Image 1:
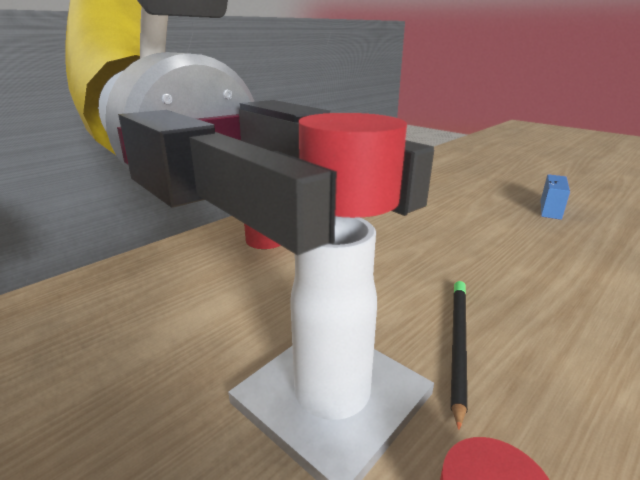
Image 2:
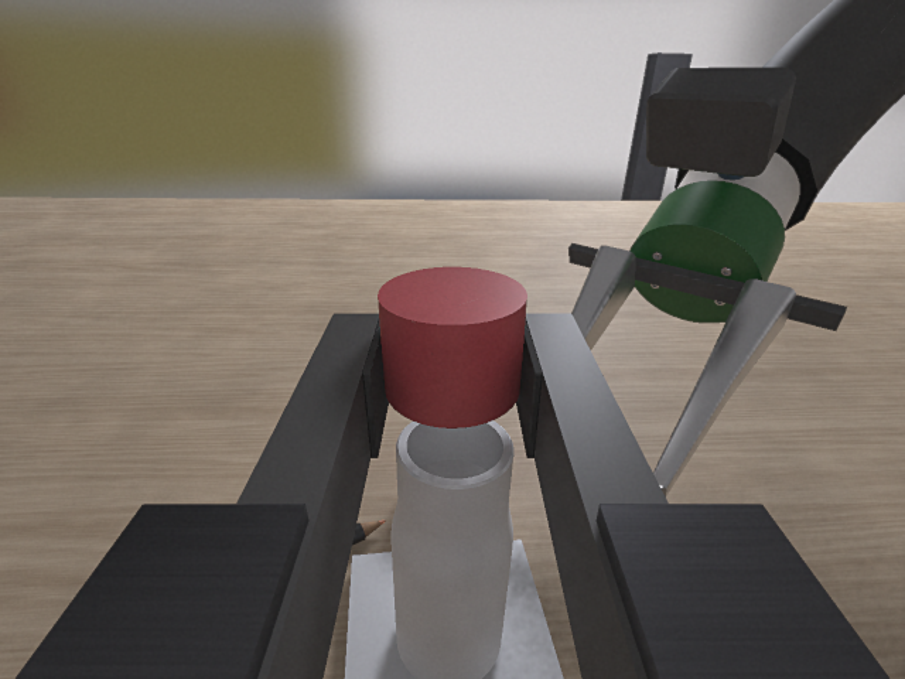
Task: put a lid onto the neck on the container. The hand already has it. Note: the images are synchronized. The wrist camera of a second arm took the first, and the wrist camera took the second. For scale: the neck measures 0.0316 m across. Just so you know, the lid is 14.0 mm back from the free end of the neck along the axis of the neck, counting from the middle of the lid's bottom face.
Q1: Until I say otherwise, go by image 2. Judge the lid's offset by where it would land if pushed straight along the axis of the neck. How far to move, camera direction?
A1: 6 mm toward the camera.

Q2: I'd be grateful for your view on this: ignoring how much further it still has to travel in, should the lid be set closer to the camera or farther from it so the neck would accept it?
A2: closer

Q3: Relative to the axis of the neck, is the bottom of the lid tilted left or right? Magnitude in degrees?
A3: 1.3 degrees right

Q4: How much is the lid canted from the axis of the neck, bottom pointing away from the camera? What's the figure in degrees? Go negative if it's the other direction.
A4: 0.2

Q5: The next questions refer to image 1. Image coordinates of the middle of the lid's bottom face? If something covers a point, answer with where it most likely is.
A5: (348, 198)

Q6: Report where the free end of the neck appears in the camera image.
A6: (334, 229)

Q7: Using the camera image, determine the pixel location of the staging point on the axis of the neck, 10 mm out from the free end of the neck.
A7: (335, 204)

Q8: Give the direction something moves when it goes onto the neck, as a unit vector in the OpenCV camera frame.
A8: [0.00, 0.89, 0.46]

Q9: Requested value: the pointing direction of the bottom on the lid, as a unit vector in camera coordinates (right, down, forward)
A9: [-0.01, 0.90, 0.44]

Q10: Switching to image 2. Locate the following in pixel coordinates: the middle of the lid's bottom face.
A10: (452, 386)

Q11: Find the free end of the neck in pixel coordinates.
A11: (455, 443)

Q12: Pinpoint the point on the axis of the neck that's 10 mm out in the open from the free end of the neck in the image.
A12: (456, 413)

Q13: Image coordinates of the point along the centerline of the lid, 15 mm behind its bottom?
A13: (452, 336)

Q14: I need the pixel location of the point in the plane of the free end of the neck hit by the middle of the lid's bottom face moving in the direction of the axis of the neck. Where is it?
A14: (451, 428)

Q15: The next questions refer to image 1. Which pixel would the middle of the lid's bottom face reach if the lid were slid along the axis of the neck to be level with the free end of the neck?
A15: (347, 233)

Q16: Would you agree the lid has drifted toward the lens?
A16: Yes

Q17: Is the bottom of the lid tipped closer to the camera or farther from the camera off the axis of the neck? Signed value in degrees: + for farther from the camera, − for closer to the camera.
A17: -1.0
